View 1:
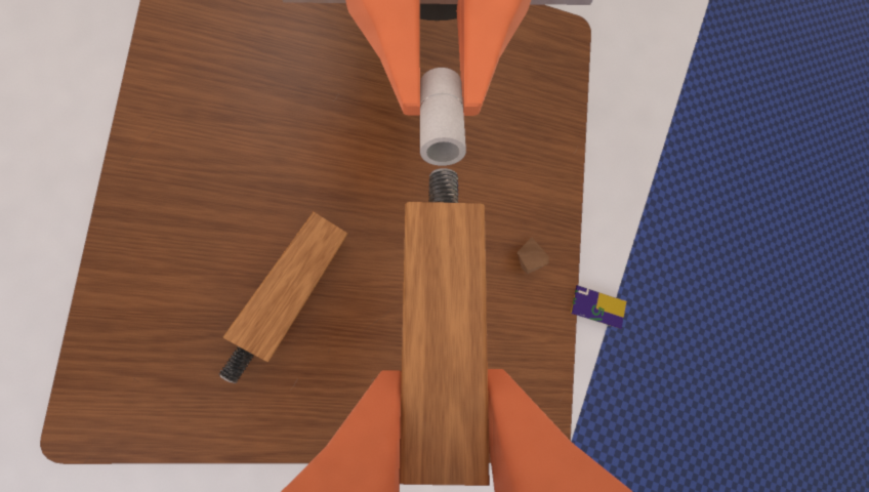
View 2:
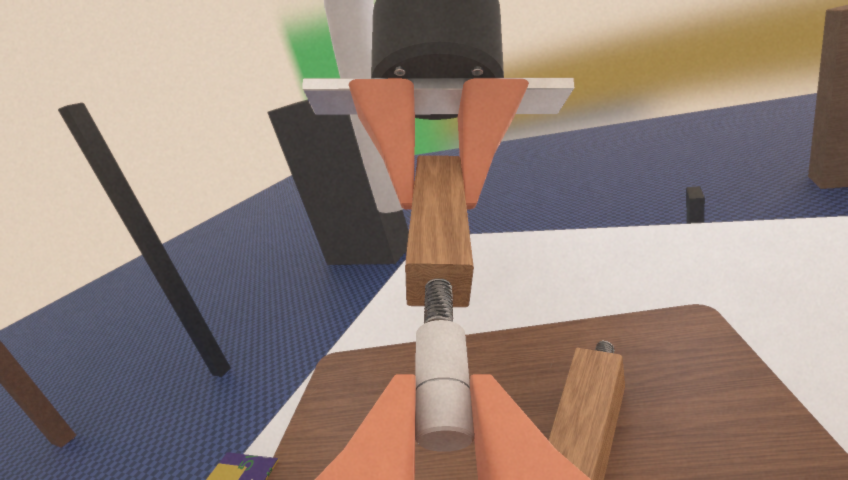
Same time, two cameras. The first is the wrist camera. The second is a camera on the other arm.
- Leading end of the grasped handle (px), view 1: (443, 176)
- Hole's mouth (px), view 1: (443, 152)
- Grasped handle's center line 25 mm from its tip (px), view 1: (443, 243)
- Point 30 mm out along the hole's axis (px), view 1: (445, 232)
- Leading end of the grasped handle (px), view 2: (438, 326)
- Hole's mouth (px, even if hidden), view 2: (440, 334)
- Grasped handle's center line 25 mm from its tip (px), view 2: (438, 270)
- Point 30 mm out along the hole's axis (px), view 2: (437, 263)
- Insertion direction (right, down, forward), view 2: [0.00, 0.67, -0.74]
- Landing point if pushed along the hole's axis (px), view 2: (439, 343)
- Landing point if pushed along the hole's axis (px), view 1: (443, 160)
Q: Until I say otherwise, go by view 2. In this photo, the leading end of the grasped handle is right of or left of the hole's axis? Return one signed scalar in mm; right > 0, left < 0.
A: -0.5
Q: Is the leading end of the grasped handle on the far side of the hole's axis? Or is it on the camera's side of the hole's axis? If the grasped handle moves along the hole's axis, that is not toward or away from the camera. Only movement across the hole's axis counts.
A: Far side
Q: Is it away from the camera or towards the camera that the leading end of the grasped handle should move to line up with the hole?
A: Towards
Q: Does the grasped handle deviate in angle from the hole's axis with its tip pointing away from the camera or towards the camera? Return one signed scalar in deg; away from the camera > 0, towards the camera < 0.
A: -1
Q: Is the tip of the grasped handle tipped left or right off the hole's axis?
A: Left
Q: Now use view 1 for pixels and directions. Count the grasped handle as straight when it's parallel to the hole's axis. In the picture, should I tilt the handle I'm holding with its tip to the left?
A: Yes
